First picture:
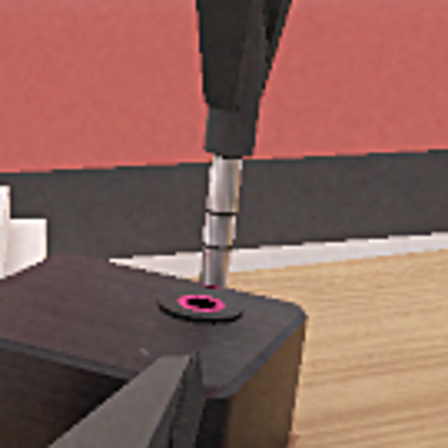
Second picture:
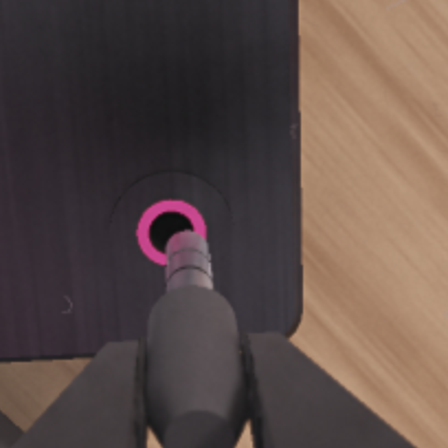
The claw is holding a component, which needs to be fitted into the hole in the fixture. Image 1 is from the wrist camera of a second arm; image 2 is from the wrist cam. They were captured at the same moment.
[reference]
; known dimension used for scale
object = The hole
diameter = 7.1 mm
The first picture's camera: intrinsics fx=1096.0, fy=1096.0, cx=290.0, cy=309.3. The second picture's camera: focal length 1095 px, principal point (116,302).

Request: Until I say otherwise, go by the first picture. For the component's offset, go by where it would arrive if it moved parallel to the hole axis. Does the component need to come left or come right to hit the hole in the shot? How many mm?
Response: Left, 2 mm
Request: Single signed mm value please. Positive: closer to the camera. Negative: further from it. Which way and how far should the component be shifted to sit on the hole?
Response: 2
